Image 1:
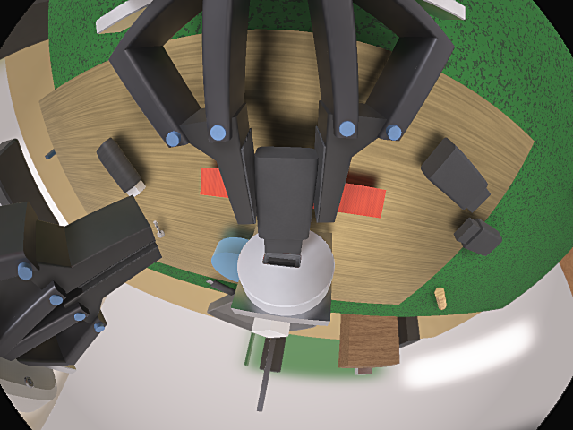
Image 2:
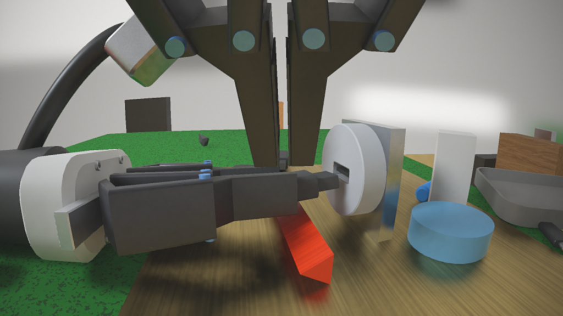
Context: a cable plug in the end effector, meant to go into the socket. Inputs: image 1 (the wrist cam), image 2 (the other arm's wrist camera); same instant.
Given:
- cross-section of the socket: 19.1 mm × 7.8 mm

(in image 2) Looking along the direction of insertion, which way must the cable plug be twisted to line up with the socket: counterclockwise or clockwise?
clockwise
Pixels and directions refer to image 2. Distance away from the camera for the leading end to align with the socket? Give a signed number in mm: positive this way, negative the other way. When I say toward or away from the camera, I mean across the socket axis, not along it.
-1
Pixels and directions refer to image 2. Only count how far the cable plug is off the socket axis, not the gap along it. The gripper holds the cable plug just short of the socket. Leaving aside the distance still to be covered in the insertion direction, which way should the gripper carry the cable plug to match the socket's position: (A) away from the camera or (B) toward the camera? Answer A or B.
B
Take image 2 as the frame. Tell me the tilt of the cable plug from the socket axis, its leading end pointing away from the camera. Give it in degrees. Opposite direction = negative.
-4
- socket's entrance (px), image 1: (281, 259)
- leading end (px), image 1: (282, 248)
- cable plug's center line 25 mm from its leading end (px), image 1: (284, 209)
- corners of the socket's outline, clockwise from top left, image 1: (265, 251), (300, 255), (299, 267), (262, 263)
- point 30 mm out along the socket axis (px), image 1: (279, 218)
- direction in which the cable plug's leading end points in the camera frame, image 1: [-0.03, 0.78, 0.62]
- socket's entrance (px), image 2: (340, 171)
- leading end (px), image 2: (332, 178)
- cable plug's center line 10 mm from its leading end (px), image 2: (315, 182)
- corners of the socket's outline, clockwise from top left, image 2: (333, 161), (349, 169), (348, 183), (333, 174)
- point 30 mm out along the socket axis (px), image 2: (288, 175)
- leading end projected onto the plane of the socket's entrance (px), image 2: (340, 178)
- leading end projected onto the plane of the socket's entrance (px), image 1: (283, 253)
